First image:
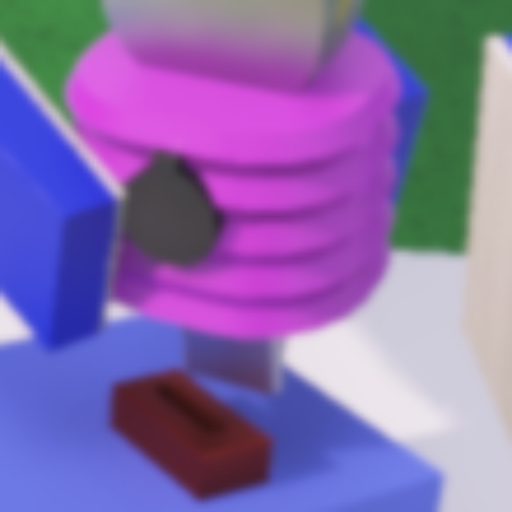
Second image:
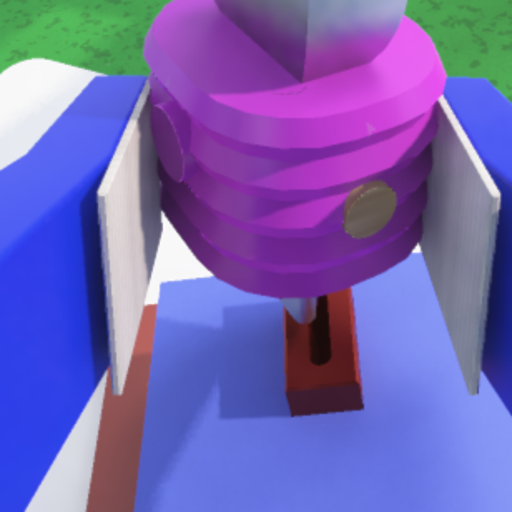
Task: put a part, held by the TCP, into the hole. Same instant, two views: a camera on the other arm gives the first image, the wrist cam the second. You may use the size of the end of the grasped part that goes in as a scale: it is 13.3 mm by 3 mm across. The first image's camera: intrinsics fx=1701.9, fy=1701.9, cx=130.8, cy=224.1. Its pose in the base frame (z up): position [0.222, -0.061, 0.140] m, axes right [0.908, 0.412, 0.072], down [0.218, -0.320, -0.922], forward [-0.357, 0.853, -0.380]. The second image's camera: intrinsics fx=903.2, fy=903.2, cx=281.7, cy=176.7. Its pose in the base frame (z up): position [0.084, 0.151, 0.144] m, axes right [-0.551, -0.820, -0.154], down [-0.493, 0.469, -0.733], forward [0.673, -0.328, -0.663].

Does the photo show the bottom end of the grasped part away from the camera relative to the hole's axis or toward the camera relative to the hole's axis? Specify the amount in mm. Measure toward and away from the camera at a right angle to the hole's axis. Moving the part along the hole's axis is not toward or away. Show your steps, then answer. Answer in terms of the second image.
The second image: tip at [286, 294], hole at [318, 326]
The first image: tip at [233, 377], hole at [190, 408]
Let g be the gap along the axis, d the offset away from the second image's camera, and s the offset to the right in the second image
s ≈ -3.6 mm
In the second image it looks 5.4 mm out along the axis: 0.63 g + 0.78 d + 0.02 s = 5.4
In the first image it looks 4.2 mm out along the axis: 0.88 g - 0.34 d - 0.33 s = 4.2
Solving: g = 4.7 mm, d = 3.2 mm
Answer: Away, 3.2 mm

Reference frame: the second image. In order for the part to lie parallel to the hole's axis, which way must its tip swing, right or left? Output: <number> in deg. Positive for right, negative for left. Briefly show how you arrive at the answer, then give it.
Tip at [286, 294]
30 mm back along its center line: [290, 123]
If it were straight, that would be at [249, 136]
The difference has a component of 42.5 px right
At about 8.11 px/mm, that's 42.5 / 8.11 = 5.2 mm
Its back end leans asin(5.2 / 30) = 10° that way, so its tip points left
Answer: +10

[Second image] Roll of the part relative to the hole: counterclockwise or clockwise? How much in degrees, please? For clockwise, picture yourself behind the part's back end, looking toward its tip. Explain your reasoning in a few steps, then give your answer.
Across its tip, its midline runs from [277, 298] to [294, 291]
Matched to the hole, that would run from [276, 294] to [296, 294]
So it's rolled about 30° counterclockwise
Answer: Counterclockwise, 30°

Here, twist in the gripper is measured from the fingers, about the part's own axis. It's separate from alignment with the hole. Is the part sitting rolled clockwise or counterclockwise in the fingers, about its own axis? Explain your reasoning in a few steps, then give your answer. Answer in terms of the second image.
Across its tip, its midline runs from [277, 298] to [294, 291]
Square in the fingers, that would run from [276, 294] to [296, 294]
So it's rolled about 30° counterclockwise
Answer: Counterclockwise

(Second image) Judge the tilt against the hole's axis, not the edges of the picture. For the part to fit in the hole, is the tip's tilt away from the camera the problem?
No

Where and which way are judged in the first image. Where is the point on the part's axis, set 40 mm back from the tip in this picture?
[232, 84]

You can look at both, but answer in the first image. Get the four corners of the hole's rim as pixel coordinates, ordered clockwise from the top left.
[150, 387], [171, 382], [233, 429], [211, 435]

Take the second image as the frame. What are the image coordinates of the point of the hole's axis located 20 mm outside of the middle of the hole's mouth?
[299, 231]

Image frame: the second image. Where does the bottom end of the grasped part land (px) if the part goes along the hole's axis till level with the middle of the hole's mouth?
[291, 315]

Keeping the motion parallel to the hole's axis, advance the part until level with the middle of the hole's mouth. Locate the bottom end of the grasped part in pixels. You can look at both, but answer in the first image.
[229, 411]

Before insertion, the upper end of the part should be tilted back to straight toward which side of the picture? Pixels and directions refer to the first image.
Right

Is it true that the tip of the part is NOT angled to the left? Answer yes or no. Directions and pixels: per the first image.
yes
